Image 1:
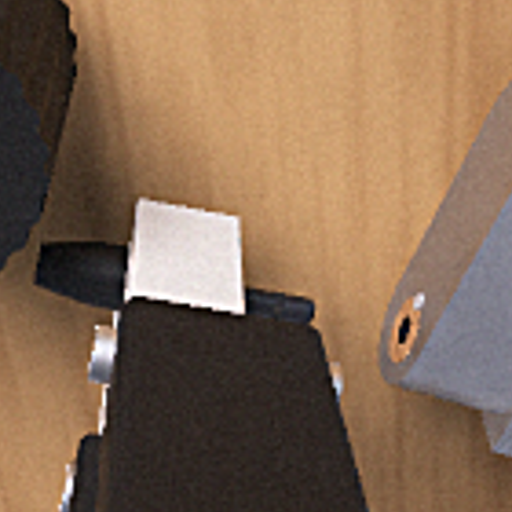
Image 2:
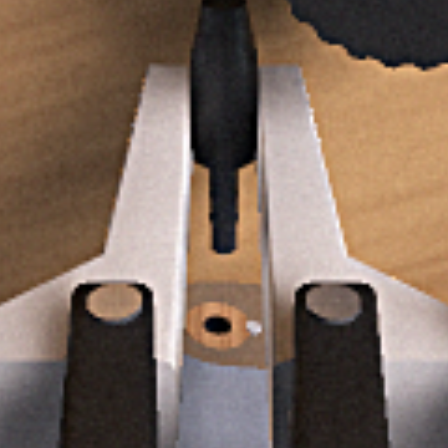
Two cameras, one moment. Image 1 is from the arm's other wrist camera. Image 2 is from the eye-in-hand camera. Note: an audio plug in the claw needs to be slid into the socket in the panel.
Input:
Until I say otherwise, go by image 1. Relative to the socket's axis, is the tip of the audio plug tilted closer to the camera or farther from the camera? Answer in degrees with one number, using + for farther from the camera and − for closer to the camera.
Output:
-3.9
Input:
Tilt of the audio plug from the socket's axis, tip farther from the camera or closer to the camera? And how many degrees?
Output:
Closer, 3.9°
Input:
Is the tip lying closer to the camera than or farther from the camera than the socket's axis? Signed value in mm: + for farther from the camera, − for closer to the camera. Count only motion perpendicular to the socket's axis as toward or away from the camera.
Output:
-0.3
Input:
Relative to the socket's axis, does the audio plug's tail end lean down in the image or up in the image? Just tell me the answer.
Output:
Down
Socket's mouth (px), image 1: (404, 330)
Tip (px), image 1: (312, 312)
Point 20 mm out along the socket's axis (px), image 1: (259, 288)
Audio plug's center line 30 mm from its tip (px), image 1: (74, 270)
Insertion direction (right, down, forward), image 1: [0.93, 0.28, 0.25]
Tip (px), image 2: (224, 249)
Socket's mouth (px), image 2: (217, 325)
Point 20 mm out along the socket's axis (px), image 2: (236, 196)
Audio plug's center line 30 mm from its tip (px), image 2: (224, 34)
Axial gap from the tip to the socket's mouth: 12.6 mm
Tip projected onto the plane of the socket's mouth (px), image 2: (212, 329)
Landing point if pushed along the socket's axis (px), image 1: (403, 338)
